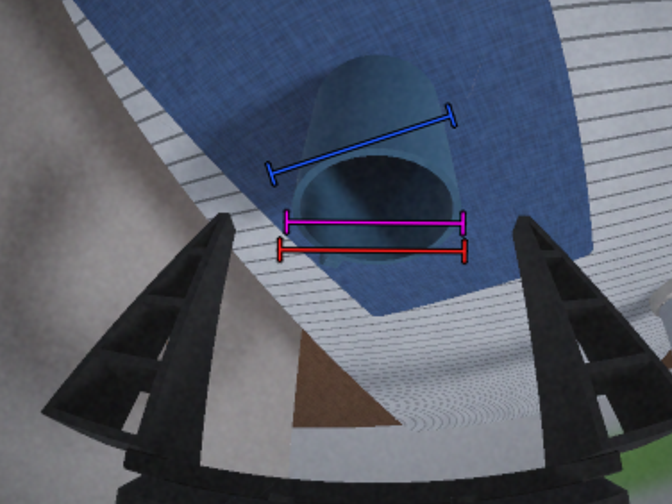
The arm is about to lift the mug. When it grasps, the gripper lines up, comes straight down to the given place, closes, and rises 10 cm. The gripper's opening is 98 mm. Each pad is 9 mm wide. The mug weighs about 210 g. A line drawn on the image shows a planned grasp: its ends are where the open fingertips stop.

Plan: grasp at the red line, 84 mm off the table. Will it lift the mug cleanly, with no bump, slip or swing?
No.
